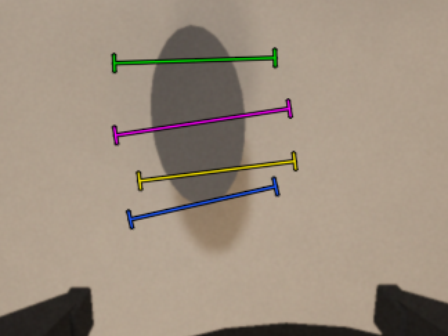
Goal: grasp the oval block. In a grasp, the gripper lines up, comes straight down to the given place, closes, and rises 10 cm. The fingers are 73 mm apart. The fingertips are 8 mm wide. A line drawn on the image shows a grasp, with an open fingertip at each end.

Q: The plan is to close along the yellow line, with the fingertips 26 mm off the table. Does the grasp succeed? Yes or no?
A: Yes
